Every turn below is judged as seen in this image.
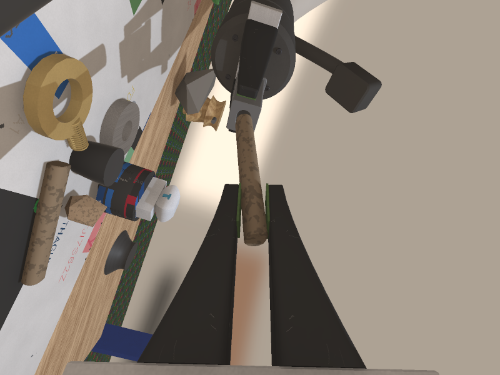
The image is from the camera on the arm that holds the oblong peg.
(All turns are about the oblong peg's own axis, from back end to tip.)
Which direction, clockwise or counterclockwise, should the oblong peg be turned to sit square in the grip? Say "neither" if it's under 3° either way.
counterclockwise
